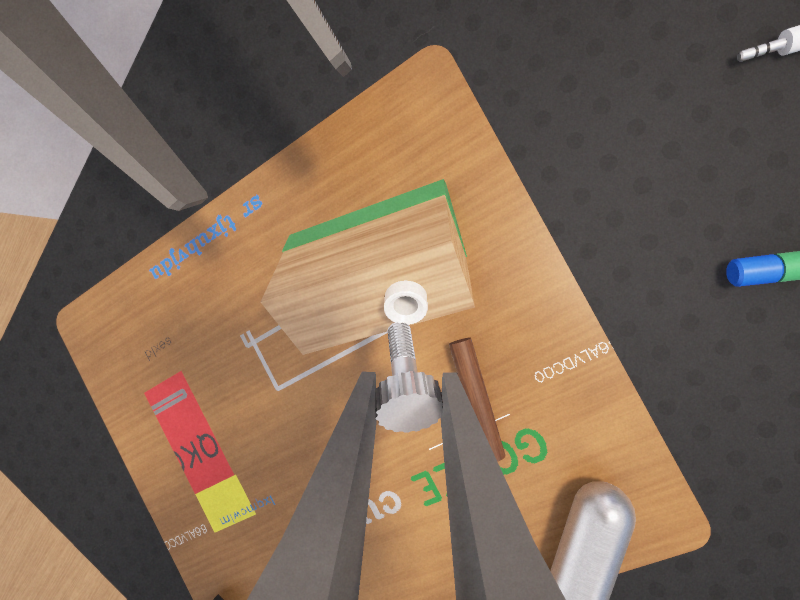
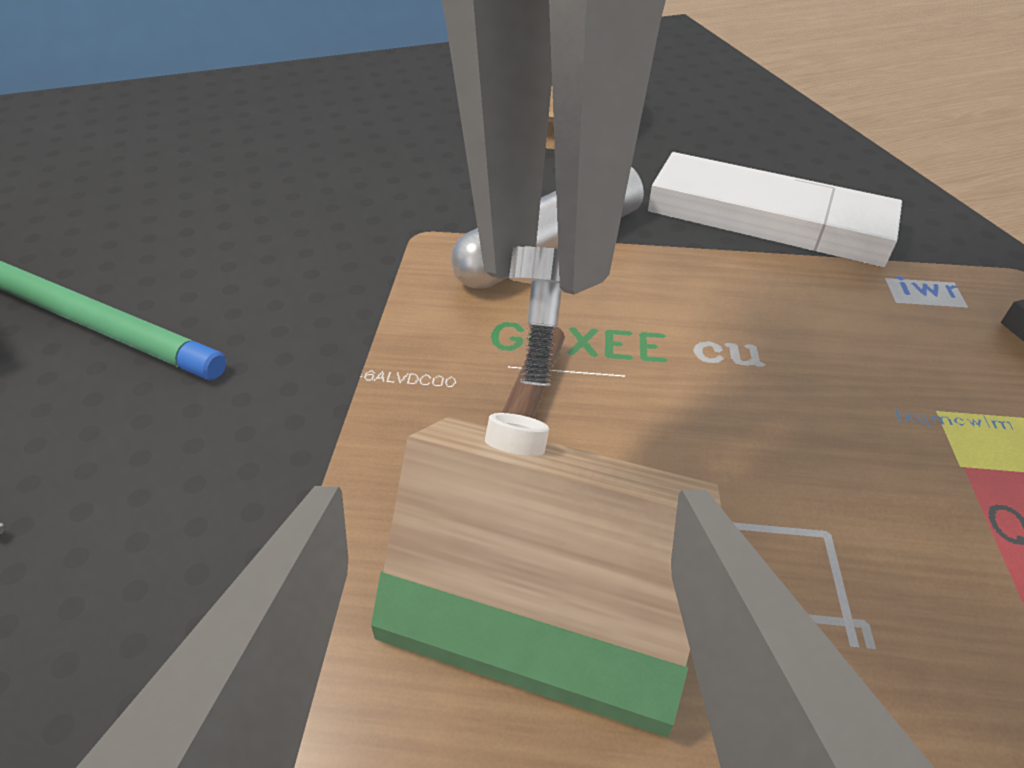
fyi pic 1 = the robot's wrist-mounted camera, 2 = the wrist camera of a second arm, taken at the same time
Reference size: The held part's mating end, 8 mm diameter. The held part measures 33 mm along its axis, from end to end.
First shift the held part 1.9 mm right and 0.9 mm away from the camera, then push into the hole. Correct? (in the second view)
No. That move goes the wrong way. Swing the held part's tail end 5 degrees right and 6 degrees towards the camera, pivoting on its tip. Move the held part 1.9 mm left and 0.9 mm away from the camera. Then slide it straight in.

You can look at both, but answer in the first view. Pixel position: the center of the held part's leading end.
(398, 329)

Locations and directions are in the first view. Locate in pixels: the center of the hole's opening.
(405, 309)

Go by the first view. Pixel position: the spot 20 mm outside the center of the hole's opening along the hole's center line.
(404, 350)

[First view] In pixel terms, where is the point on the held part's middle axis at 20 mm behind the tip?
(405, 377)

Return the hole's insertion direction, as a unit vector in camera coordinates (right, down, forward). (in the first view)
[0.01, -0.65, 0.76]

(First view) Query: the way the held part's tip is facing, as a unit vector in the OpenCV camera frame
[-0.11, -0.68, 0.73]

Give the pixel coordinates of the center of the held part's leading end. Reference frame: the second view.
(535, 384)

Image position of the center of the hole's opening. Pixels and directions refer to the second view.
(519, 421)

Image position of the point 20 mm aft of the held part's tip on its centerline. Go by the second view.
(544, 304)

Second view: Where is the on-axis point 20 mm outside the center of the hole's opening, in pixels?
(535, 344)

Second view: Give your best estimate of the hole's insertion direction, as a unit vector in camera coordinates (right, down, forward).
[-0.19, 0.97, 0.16]

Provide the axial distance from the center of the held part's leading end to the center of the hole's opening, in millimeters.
10.3

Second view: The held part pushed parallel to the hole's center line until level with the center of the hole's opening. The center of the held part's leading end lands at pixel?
(526, 423)

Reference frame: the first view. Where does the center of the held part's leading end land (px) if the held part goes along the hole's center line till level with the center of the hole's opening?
(399, 309)

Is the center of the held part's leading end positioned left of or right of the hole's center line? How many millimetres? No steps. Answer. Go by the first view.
2.1 mm left

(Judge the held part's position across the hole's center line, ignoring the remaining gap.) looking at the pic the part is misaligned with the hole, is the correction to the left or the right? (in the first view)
to the right

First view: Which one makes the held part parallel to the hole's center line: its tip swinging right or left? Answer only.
right

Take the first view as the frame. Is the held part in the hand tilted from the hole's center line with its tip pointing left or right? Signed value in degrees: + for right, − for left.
-7
